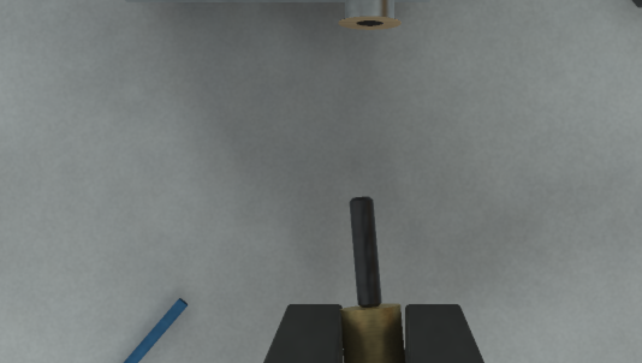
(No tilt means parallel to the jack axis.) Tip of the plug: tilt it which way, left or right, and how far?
5° to the right
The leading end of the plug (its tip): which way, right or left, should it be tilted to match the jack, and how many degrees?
Right, 5°
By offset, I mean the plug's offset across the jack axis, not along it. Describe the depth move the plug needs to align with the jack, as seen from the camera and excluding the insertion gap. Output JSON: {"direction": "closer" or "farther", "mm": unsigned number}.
{"direction": "farther", "mm": 1.5}
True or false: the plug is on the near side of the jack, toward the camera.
True
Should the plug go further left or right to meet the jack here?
right
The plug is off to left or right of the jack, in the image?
Left
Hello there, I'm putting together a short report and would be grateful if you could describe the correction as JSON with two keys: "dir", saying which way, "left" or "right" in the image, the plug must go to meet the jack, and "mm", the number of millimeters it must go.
{"dir": "right", "mm": 1.5}
